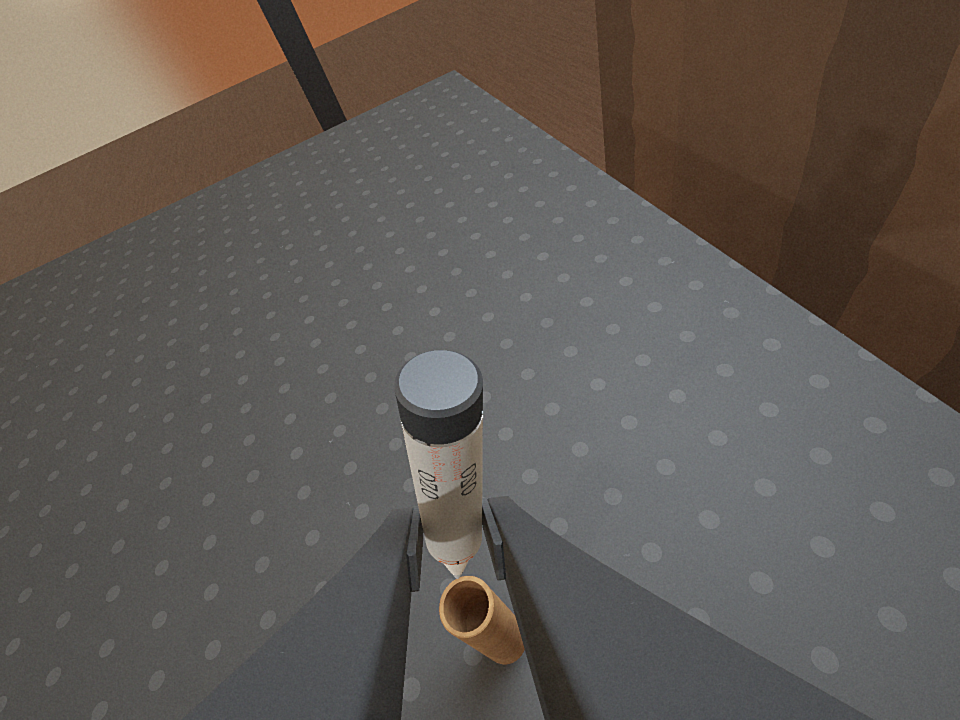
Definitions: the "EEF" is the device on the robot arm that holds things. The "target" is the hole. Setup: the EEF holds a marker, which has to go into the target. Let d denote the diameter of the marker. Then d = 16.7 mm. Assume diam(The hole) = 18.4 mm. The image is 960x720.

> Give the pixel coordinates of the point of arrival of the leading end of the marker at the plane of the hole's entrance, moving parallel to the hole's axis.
[478, 596]
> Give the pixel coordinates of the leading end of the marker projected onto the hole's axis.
[443, 586]
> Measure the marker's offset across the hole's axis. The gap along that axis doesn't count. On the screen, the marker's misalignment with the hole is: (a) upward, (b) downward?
(a) upward
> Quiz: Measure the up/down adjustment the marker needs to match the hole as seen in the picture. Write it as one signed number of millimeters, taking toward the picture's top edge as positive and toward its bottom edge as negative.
-3.1 mm
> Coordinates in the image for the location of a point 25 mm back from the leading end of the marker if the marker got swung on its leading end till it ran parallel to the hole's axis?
[434, 553]
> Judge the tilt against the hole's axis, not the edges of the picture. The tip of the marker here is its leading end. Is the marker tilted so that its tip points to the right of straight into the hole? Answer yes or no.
no
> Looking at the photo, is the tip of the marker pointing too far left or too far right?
It's pointing too far left.
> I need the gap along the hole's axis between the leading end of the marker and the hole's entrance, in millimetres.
27.7
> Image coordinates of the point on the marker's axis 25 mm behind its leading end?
[454, 547]
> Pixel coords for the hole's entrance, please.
[465, 605]
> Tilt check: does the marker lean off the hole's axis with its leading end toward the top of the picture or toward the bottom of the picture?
Down
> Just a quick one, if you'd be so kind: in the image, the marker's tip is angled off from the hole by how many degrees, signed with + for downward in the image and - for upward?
+4°
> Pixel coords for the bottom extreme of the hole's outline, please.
[465, 632]
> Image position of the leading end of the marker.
[457, 576]
